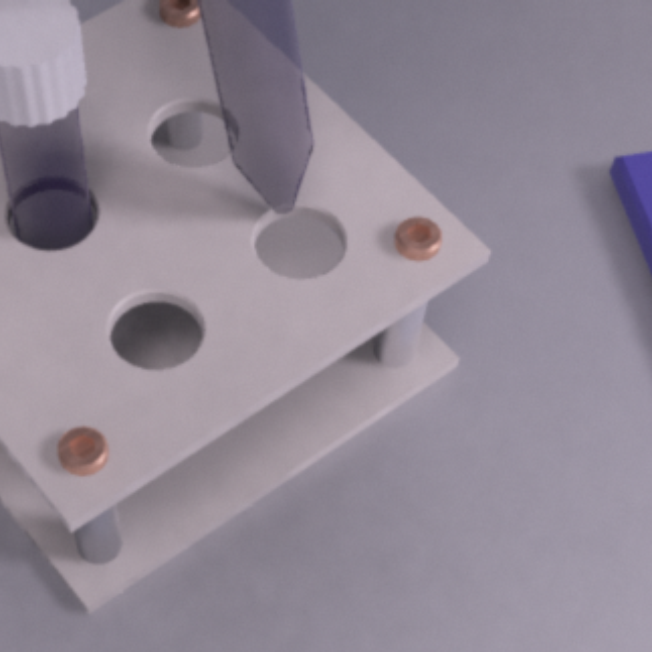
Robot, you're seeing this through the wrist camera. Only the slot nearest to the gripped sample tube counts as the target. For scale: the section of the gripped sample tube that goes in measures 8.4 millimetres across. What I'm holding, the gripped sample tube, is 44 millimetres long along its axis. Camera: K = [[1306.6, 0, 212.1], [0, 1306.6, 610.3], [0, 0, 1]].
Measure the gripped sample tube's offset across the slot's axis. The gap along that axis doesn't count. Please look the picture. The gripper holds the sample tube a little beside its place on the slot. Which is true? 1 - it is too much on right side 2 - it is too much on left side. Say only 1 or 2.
2

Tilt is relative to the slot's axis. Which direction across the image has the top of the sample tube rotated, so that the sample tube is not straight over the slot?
Left

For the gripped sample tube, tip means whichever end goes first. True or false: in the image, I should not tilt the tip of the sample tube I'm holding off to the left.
False

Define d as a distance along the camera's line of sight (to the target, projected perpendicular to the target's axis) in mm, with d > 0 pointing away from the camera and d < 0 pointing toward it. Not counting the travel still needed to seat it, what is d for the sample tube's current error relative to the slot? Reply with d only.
3.0

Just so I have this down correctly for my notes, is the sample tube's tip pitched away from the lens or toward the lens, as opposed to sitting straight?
Toward

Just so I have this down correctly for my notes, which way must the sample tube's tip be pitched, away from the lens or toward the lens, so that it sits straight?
Away

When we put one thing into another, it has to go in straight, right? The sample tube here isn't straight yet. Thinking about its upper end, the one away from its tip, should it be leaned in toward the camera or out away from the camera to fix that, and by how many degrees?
In toward the camera, 8 degrees.
